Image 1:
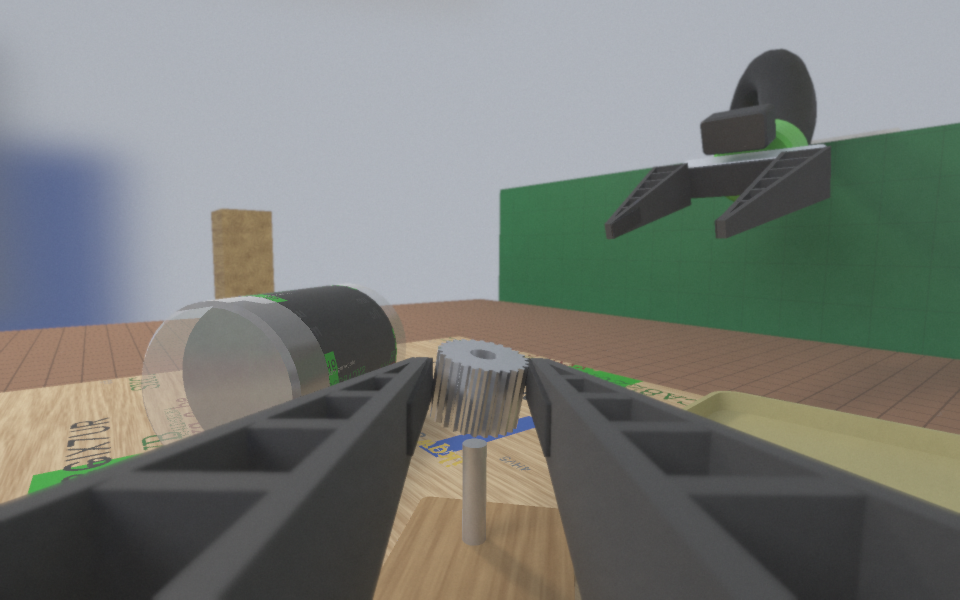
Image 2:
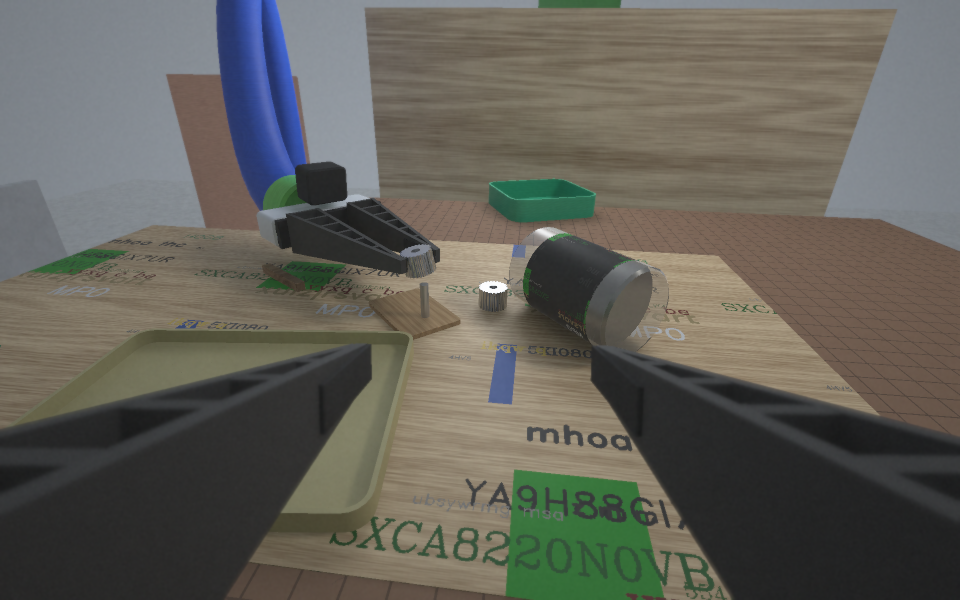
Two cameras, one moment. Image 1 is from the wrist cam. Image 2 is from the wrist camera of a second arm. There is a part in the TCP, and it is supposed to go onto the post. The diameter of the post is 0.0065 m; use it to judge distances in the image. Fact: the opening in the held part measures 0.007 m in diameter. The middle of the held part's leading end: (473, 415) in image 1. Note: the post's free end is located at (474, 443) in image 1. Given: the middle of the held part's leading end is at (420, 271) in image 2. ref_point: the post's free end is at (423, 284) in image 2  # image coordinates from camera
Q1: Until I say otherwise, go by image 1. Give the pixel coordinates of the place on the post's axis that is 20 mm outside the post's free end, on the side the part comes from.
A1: (475, 369)

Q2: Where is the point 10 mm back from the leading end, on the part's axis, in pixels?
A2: (479, 379)

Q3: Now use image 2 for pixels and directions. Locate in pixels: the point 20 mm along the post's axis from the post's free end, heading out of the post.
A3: (422, 258)

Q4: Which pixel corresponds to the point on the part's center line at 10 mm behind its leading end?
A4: (417, 259)

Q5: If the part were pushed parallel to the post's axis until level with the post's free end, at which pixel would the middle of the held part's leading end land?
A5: (421, 282)

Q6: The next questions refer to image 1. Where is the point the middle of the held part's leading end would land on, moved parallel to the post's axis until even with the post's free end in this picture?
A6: (472, 448)

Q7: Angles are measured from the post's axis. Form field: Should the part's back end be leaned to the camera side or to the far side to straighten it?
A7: The back end should be leaned 6.6° to the far side.

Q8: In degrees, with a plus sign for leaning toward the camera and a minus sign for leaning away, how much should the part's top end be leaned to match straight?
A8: -6.6°

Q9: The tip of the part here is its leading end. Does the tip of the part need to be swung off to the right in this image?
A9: Yes.

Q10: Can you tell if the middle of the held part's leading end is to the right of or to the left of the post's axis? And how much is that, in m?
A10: Left, 0.0005 m

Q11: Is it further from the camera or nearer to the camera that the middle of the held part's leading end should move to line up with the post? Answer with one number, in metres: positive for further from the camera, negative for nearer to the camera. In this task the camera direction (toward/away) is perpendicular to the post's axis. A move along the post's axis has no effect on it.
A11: 0.0035

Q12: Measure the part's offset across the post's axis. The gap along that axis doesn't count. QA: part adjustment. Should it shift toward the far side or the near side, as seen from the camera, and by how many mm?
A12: Far side, 3.5 mm

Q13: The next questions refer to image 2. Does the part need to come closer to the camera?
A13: Yes.
